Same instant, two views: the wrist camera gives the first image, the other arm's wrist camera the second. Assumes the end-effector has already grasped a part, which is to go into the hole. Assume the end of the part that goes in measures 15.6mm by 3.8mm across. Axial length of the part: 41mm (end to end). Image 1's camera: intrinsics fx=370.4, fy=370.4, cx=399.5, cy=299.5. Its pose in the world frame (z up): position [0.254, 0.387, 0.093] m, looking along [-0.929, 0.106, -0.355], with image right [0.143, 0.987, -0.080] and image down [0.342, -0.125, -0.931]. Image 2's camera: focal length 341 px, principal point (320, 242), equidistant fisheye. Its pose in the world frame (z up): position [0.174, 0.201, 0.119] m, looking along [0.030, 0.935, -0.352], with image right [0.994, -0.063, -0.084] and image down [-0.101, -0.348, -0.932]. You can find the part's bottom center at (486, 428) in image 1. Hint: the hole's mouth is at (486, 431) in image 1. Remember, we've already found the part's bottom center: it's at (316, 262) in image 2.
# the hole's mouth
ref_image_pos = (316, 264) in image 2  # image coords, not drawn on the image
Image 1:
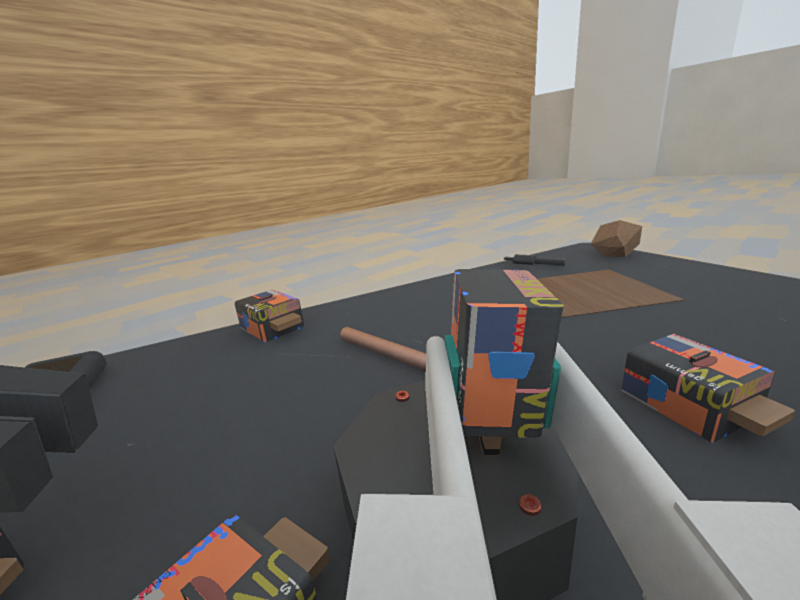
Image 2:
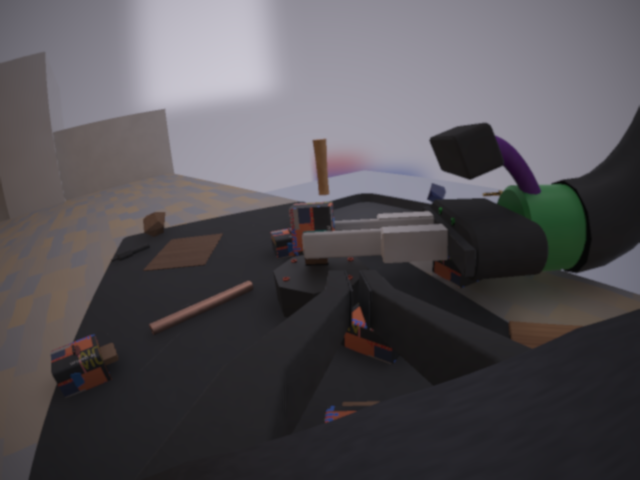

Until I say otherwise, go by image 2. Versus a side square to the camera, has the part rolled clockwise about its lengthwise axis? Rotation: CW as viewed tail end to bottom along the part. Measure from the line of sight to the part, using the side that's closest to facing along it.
yes
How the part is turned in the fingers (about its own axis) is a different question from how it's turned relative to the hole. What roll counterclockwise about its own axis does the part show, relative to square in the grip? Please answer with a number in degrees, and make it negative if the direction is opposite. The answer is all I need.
-1
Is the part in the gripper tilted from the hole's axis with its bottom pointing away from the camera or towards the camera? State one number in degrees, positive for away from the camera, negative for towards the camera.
-5
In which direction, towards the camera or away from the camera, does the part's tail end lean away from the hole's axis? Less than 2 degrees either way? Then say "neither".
away
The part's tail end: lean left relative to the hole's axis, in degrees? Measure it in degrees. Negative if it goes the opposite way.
0
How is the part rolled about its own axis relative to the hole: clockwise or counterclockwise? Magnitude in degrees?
0 degrees
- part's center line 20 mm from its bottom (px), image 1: (493, 363)
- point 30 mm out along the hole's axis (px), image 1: (486, 331)
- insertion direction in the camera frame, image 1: [0.08, 0.93, 0.36]
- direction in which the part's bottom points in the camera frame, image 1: [0.00, 0.94, 0.35]
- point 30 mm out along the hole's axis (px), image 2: (312, 222)
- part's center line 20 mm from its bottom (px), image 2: (314, 234)
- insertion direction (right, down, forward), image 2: [0.08, 0.93, 0.35]
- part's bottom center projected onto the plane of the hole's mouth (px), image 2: (316, 264)
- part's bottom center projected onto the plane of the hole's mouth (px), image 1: (486, 431)
